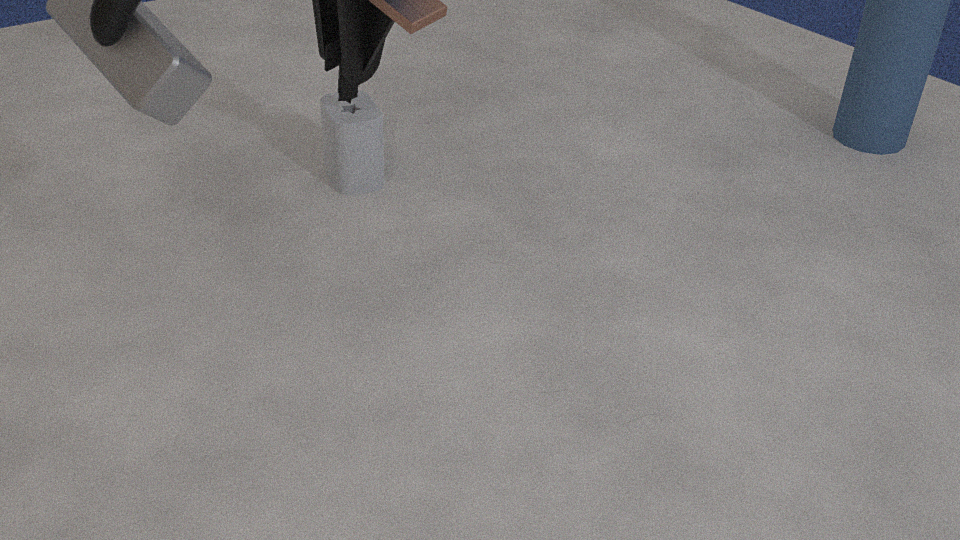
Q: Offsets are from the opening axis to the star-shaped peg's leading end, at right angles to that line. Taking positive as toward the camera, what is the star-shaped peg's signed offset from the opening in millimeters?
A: +2.3 mm
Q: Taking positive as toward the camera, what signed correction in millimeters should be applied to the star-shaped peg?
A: -2.3 mm
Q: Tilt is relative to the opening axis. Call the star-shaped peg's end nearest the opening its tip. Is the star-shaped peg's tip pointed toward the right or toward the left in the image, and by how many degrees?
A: Toward the left, 5°
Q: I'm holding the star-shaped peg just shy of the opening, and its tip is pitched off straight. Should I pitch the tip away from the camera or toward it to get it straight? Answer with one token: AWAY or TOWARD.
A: TOWARD
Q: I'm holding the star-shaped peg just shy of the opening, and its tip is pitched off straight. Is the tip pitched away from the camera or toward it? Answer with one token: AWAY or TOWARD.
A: AWAY
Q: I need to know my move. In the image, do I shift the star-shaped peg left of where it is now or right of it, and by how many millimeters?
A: Right of it, 1.7 mm
